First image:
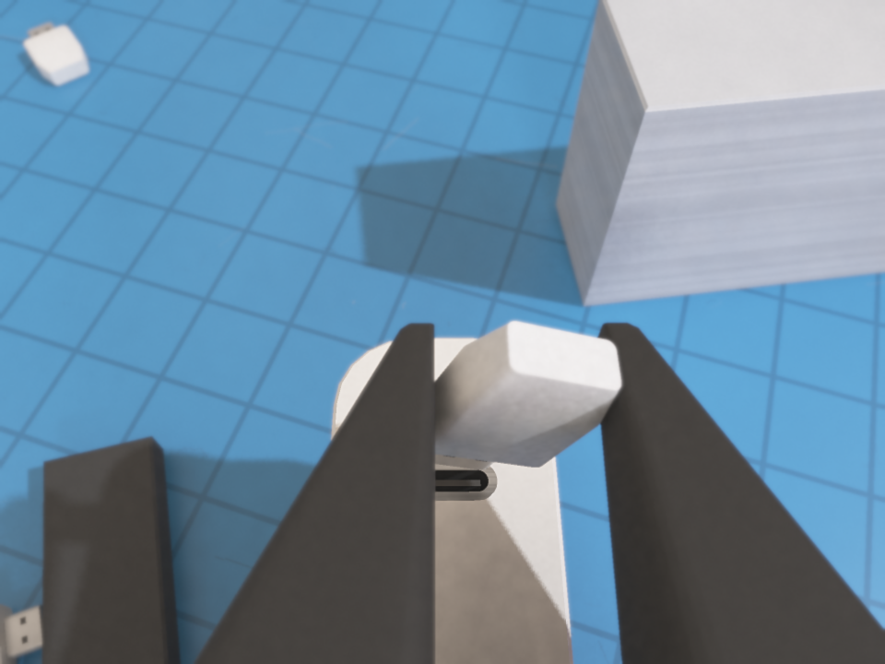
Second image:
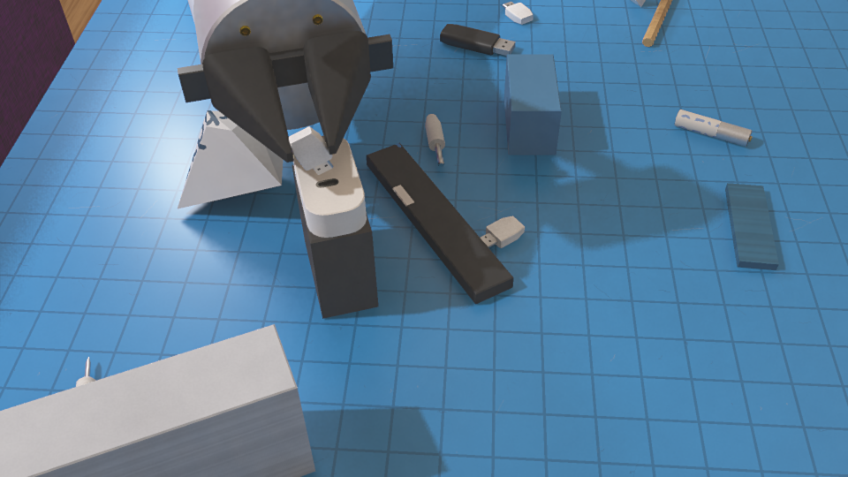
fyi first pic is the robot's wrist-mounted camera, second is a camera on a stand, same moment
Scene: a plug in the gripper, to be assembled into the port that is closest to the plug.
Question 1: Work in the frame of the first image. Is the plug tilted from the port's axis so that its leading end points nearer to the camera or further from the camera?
nearer
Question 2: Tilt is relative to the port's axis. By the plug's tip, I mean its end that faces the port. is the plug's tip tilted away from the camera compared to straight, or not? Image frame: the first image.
no
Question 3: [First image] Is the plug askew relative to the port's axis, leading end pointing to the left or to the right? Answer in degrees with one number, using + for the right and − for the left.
-21
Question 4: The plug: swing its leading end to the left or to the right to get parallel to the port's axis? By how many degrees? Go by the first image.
21° right
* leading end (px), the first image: (455, 456)
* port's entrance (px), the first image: (453, 480)
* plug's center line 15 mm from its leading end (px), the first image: (515, 401)
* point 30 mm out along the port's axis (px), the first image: (459, 364)
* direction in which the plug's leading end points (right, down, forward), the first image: [-0.37, 0.49, 0.79]
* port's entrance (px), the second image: (327, 183)
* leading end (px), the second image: (325, 170)
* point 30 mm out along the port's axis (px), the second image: (320, 132)
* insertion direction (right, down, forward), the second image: [0.02, 0.69, 0.72]
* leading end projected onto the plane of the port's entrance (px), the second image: (327, 183)
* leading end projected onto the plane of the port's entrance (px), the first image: (453, 480)
